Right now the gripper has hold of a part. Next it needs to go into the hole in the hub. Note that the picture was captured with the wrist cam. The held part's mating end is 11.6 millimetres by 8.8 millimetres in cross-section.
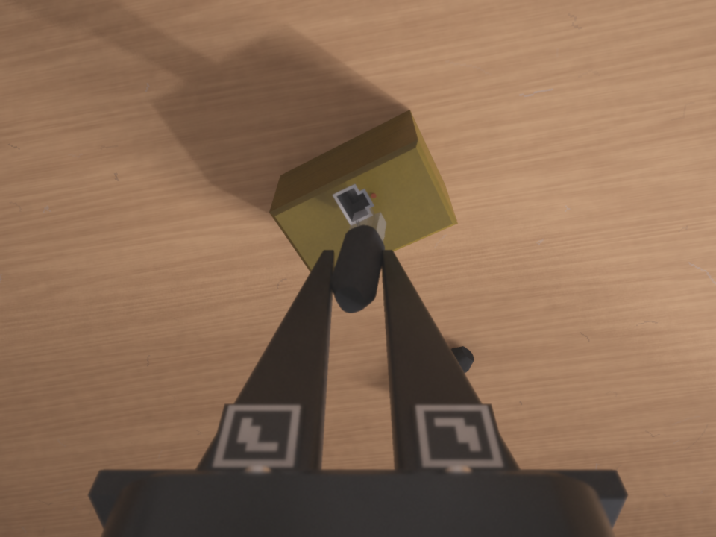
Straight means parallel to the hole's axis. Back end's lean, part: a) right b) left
b
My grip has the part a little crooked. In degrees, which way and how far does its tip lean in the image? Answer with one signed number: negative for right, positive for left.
-8°
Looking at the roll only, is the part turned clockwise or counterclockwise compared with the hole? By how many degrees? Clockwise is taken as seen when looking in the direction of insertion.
0 degrees
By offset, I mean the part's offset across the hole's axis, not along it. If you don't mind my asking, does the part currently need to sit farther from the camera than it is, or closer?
closer
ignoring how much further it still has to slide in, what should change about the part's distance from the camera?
make it closer
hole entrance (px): (352, 205)
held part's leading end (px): (370, 222)
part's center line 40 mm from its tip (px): (354, 284)
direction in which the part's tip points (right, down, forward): [0.14, -0.53, 0.84]
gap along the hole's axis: 8.6 mm
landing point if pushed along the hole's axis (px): (369, 211)
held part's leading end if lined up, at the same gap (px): (352, 216)
